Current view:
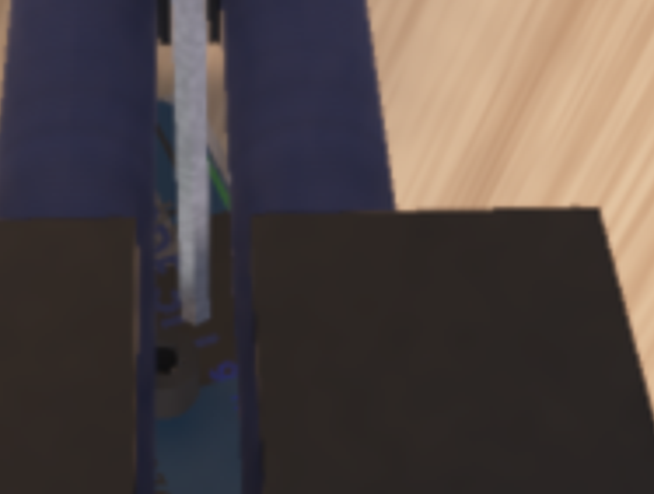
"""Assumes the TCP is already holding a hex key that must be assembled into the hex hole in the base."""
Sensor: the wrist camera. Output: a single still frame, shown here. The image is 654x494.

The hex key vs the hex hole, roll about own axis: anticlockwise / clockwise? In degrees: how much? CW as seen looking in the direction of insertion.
Can't tell exactly from this view: somewhere between 33° clockwise and 1° clockwise. A closer look or another angle would help.
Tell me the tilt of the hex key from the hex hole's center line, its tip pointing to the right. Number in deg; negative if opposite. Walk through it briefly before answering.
Tip at (195, 312)
30 mm back along its center line: (191, 112)
If it were straight, that would be at (194, 106)
The difference has a component of 4.1 px to the left
At about 10.68 px/mm, that's 4.1 / 10.68 = 0.4 mm
Its tail end leans asin(0.4 / 30) = 1° that way, so its tip points to the right
So: +1
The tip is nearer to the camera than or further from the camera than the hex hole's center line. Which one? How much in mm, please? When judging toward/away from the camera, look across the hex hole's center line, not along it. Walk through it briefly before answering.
Tip at (195, 312), hex hole at (161, 357)
Gap along the axis ≈ 4.7 mm
Pushed straight in, it lands at (195, 341)
Its miss has a component of 15.8 px further from the camera
Scale that way ≈ 7.68 px/mm
Offset = 15.8 / 7.68 = 2.1 mm
So: 2.1 mm further
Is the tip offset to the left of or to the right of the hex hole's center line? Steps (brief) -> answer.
Tip at (195, 312), hex hole at (161, 357)
Gap along the axis ≈ 4.7 mm
Pushed straight in, it lands at (195, 341)
Its miss has a component of 33.6 px to the right
Scale that way ≈ 9.42 px/mm
Offset = 33.6 / 9.42 = 3.6 mm
So: Right
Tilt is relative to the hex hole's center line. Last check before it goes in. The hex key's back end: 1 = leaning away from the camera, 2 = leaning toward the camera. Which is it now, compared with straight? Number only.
2
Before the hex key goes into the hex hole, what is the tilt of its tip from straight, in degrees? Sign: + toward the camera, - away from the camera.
-2°
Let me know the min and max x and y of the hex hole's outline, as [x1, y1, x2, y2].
[144, 344, 179, 371]
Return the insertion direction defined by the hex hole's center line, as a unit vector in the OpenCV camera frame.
[0.00, 0.78, 0.62]
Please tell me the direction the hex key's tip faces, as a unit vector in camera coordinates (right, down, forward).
[0.01, 0.77, 0.64]
